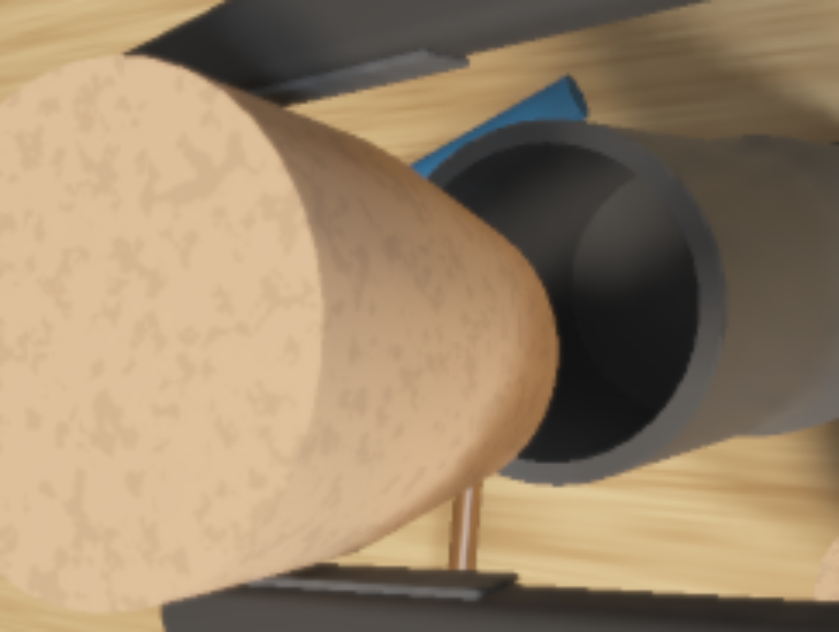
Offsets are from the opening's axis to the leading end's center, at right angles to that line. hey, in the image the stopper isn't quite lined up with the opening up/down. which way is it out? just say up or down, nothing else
down
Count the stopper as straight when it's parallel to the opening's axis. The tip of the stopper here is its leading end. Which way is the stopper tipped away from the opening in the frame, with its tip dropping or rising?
dropping
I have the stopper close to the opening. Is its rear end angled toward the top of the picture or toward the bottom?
Top
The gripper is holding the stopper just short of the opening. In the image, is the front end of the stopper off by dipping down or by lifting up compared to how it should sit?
down
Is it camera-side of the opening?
Yes.
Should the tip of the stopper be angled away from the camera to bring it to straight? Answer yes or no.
no
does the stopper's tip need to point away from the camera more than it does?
no
